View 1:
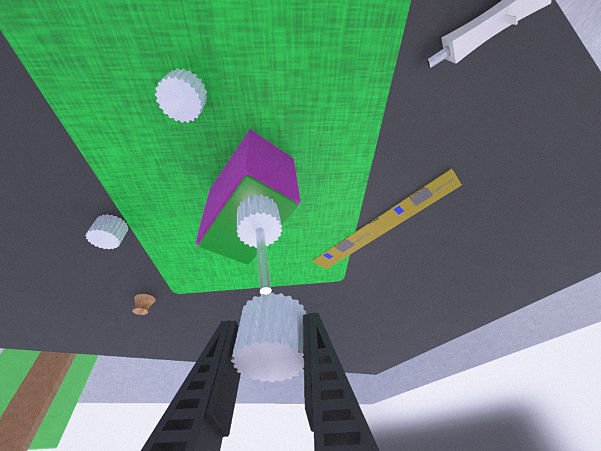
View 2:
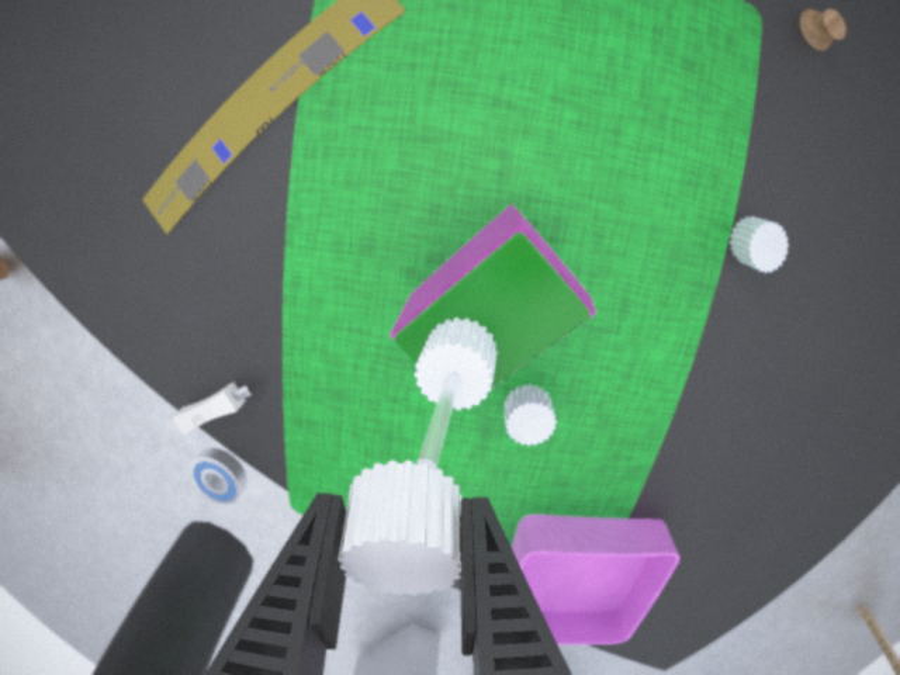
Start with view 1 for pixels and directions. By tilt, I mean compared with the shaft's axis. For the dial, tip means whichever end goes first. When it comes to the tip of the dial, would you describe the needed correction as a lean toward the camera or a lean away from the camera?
Toward
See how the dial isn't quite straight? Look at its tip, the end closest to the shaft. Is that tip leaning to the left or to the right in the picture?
Right
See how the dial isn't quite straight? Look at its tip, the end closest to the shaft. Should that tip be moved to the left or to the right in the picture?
Left
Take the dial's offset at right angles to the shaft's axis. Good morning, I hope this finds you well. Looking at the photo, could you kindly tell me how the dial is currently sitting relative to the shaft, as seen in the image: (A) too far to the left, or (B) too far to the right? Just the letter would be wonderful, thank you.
B
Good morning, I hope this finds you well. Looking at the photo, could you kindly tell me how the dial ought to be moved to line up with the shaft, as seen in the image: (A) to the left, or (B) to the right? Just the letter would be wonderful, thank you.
A
